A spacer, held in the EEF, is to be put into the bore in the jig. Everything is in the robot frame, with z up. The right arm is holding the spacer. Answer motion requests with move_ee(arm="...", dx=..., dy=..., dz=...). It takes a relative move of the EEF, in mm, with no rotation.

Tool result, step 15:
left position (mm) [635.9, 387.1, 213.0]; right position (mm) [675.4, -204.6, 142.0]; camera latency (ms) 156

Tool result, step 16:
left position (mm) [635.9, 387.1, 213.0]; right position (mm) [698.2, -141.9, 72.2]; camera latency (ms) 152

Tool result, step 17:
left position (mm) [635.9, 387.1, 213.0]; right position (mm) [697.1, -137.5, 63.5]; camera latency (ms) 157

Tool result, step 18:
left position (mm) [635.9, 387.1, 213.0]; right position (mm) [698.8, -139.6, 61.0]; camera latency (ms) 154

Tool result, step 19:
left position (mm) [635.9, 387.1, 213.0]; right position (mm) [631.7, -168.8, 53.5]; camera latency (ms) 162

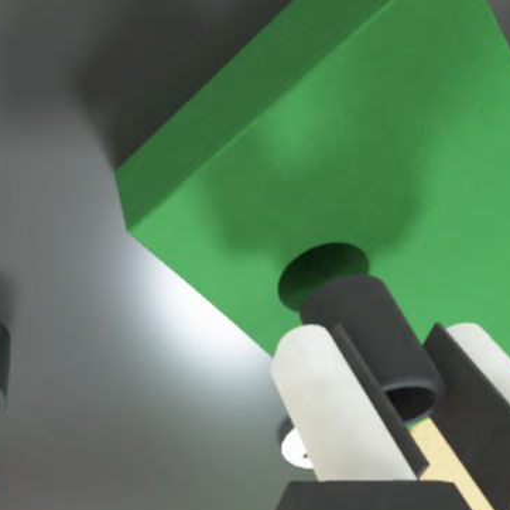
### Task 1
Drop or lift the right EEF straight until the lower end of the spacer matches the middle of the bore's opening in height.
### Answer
move_ee(arm="right", dx=0.0, dy=0.0, dz=-4.6)

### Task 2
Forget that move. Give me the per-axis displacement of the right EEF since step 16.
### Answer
[-66.5, -26.9, -18.7]

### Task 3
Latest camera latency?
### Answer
162 ms

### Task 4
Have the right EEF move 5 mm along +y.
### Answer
move_ee(arm="right", dx=0.0, dy=5.0, dz=0.0)
